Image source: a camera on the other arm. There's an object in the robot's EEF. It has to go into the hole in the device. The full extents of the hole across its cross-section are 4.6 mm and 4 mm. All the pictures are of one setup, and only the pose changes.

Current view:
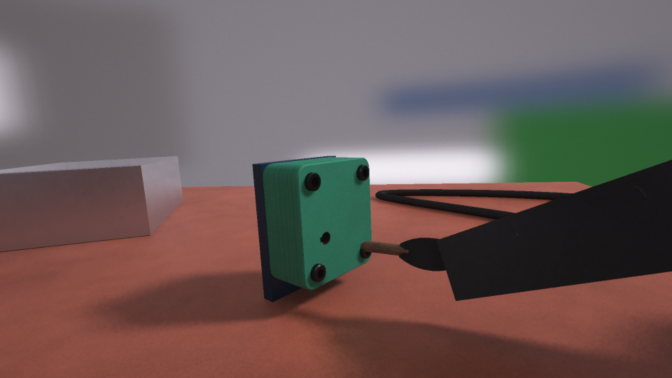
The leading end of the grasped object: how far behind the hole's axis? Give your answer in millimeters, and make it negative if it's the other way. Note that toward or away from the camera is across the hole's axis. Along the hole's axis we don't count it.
7.2
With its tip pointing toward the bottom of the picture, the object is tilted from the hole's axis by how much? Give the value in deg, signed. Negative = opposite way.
5
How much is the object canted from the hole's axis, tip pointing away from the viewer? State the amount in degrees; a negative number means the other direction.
-11
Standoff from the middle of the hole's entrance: 9.5 mm

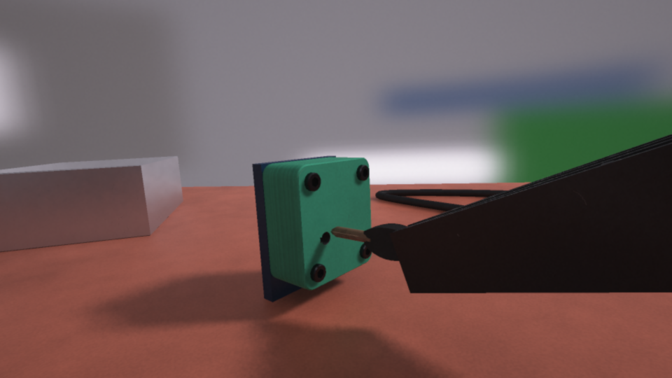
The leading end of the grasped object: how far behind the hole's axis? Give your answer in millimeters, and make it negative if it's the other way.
0.9
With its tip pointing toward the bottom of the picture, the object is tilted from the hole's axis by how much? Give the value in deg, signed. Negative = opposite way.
1
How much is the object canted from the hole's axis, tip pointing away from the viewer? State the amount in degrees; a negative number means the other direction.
-2
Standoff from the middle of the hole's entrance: 1.5 mm

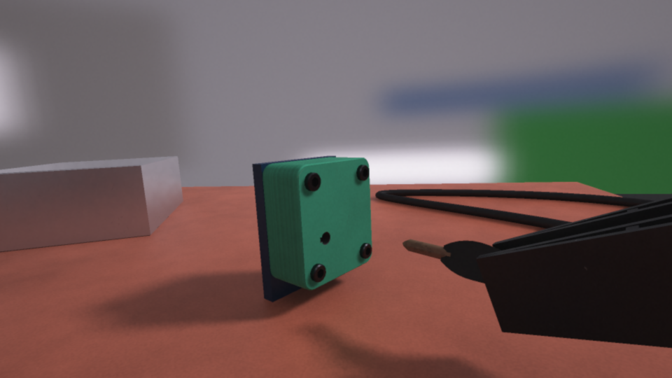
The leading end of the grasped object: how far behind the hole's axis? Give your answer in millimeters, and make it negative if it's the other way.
7.0
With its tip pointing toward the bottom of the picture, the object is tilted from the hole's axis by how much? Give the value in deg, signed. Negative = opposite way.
-3
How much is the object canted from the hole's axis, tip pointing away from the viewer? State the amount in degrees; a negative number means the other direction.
7
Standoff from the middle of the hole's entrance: 25.1 mm

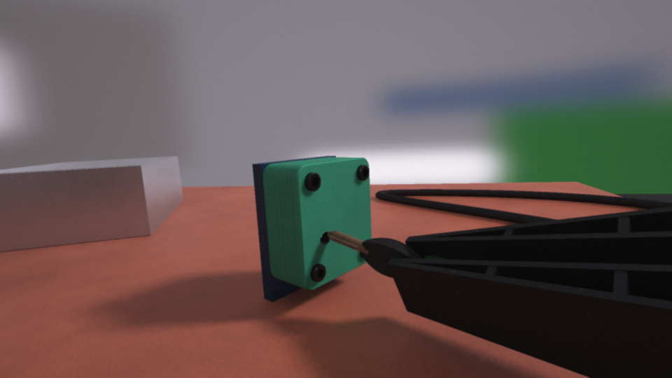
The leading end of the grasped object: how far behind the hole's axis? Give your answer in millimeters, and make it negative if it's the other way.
0.0
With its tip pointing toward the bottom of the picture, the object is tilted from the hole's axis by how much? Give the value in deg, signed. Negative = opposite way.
-8
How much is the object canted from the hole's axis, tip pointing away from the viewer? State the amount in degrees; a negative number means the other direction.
-10
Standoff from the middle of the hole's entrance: 0.9 mm

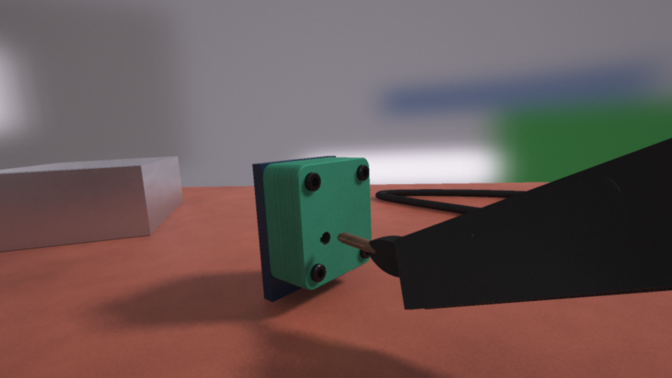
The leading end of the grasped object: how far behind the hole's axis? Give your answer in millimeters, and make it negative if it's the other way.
-1.2
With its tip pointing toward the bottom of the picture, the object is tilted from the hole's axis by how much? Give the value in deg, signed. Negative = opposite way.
-5
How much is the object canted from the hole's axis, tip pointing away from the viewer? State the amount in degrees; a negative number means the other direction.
3
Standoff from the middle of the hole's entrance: 6.5 mm

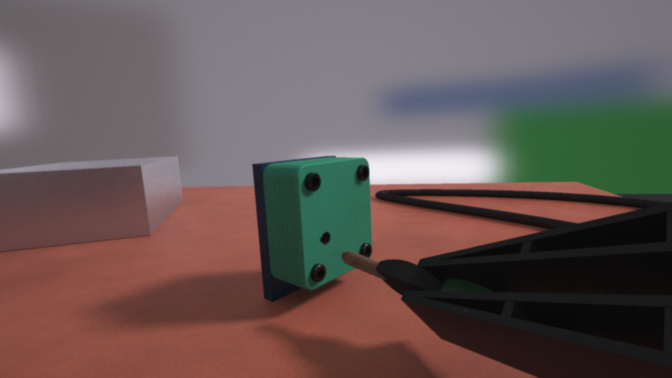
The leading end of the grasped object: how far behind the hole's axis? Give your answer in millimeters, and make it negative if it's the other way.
-2.5
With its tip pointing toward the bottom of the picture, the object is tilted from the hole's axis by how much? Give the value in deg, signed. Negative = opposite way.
-6
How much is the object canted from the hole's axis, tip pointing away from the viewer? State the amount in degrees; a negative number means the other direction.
-3
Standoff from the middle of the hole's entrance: 10.6 mm

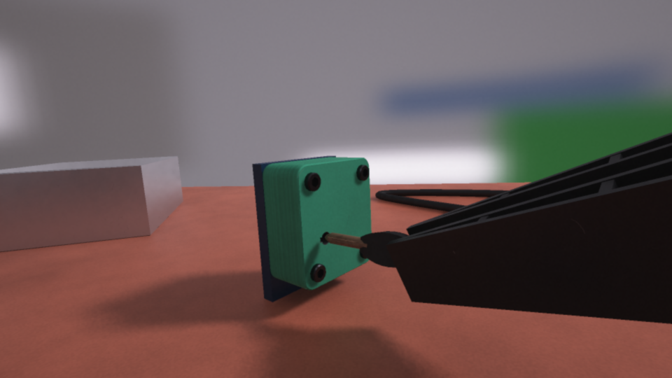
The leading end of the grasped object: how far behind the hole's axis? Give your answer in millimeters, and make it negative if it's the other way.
-2.1
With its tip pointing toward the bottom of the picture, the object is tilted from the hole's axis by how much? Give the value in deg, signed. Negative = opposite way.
1
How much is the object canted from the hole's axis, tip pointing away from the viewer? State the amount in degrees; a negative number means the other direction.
-5
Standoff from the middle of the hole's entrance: 2.2 mm

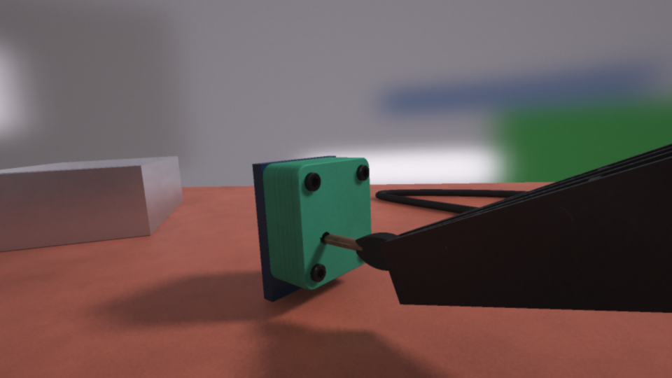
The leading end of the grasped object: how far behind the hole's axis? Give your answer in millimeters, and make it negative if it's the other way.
0.0
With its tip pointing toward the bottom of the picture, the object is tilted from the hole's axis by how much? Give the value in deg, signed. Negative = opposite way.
0
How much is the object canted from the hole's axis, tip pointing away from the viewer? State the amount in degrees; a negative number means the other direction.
0
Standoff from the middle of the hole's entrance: 0.2 mm
